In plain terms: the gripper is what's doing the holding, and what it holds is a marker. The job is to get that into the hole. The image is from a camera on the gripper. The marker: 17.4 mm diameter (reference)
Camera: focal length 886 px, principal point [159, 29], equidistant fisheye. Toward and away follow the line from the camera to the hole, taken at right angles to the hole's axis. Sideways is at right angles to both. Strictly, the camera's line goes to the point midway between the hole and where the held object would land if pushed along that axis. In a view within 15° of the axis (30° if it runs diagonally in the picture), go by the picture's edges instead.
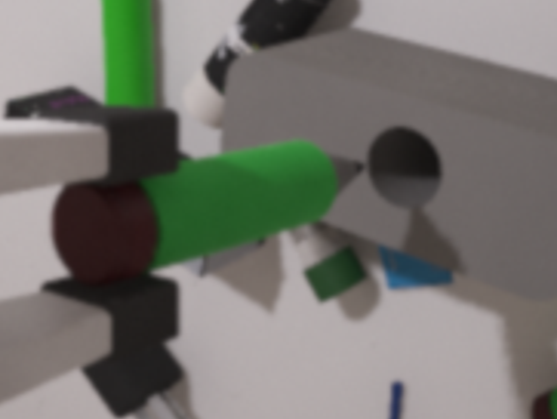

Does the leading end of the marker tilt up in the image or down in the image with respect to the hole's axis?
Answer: Down

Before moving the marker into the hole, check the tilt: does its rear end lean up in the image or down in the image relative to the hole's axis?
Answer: Up

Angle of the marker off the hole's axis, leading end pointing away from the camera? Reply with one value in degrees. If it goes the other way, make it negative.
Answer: 4

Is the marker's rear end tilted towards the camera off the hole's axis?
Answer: Yes
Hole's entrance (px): [403, 168]
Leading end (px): [361, 166]
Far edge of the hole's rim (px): [372, 184]
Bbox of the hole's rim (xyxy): [367, 126, 442, 209]
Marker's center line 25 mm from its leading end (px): [301, 182]
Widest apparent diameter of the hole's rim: 85 px
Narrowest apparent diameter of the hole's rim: 72 px
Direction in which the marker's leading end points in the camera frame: [0.68, 0.00, 0.74]
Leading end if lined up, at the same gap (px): [363, 190]
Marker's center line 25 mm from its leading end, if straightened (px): [300, 196]
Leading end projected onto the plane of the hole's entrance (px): [402, 145]
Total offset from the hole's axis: 0.58 cm
